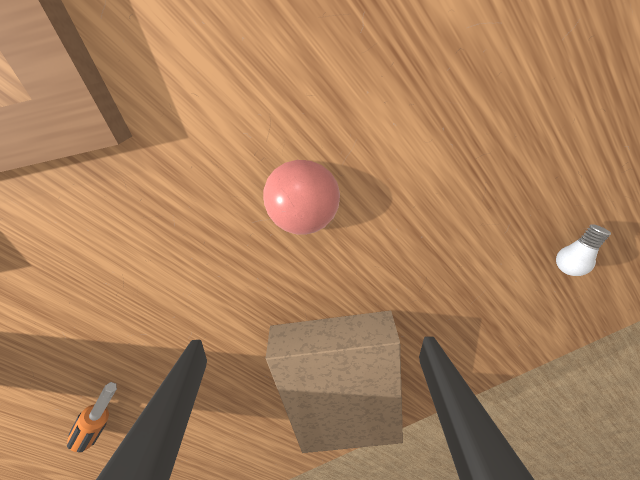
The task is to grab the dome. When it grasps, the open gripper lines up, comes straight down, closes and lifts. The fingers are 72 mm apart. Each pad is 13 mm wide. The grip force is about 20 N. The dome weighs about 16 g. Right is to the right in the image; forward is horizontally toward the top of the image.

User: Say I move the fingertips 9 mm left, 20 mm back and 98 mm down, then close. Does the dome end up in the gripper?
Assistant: No.
